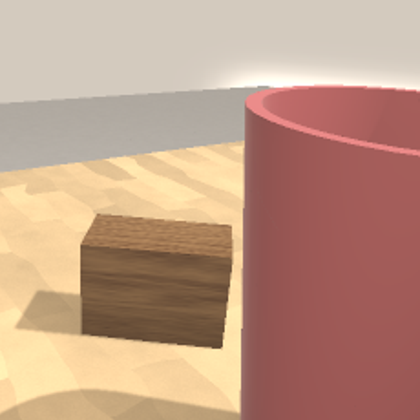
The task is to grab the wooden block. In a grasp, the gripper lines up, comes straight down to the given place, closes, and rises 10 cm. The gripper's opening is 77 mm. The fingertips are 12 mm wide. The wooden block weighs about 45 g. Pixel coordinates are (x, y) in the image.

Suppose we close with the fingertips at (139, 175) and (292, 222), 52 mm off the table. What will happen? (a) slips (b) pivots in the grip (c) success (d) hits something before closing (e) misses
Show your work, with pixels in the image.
Way in: clear.
Between the pads: nothing. They close 11 mm short of it.
Answer: e
